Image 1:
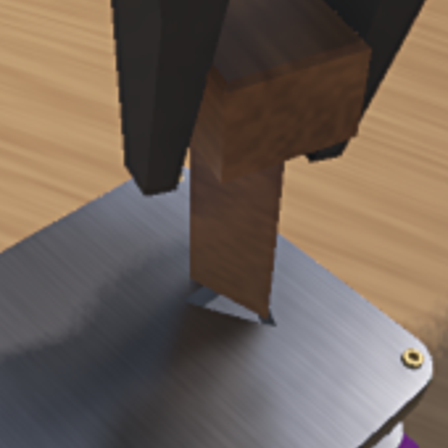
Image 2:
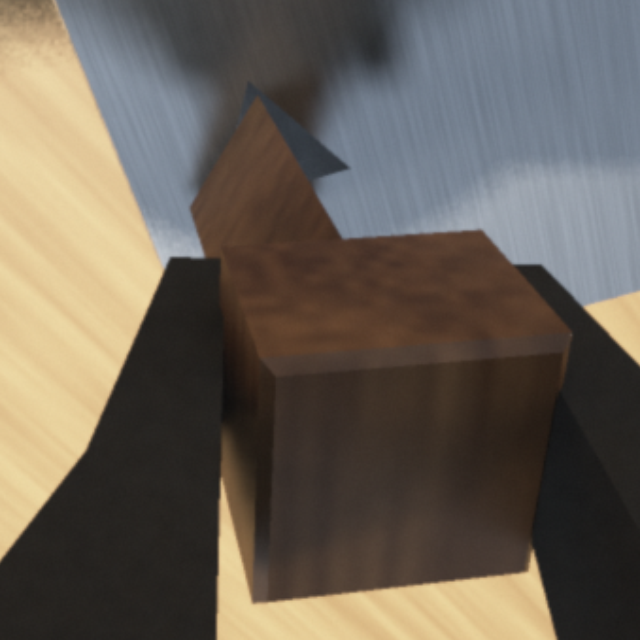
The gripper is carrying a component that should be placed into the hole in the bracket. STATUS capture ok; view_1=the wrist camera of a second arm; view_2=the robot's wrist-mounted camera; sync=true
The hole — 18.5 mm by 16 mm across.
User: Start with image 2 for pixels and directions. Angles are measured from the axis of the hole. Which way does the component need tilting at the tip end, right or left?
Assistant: Right
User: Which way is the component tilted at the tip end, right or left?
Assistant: Left
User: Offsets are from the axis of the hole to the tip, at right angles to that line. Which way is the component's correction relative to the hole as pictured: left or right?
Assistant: Right
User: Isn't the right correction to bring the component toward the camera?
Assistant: Yes
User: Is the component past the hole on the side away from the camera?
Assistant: Yes
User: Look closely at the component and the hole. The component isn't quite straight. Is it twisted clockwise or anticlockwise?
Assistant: clockwise
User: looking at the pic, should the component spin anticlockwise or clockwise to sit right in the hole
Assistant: anticlockwise
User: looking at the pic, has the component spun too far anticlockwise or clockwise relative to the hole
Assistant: clockwise
